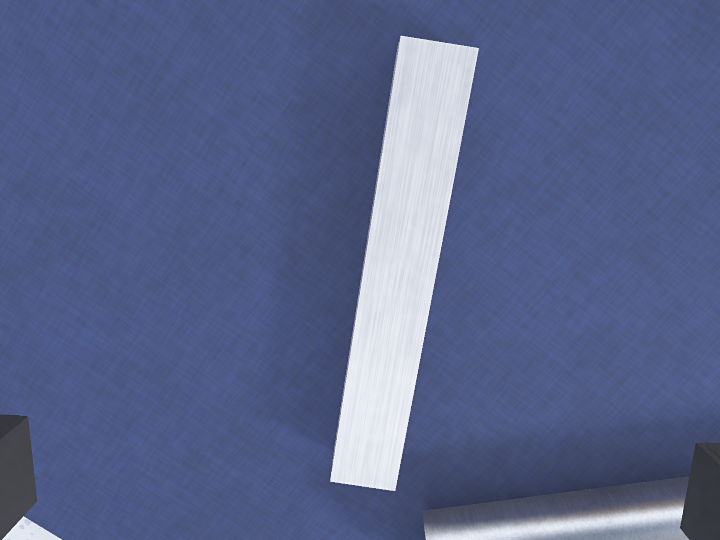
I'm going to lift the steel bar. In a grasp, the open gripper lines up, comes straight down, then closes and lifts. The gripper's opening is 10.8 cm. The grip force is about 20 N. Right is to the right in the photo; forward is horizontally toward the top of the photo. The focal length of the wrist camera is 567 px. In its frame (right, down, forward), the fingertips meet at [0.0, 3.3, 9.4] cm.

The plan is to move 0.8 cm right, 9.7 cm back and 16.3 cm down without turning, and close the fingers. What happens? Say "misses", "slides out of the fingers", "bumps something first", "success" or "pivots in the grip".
pivots in the grip
